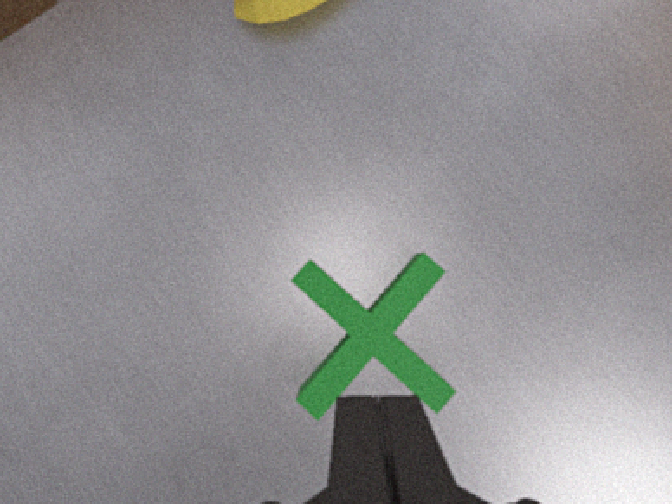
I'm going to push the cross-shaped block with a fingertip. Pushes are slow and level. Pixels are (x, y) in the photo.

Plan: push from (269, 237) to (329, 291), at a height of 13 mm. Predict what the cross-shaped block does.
It slides along with almost no turn.
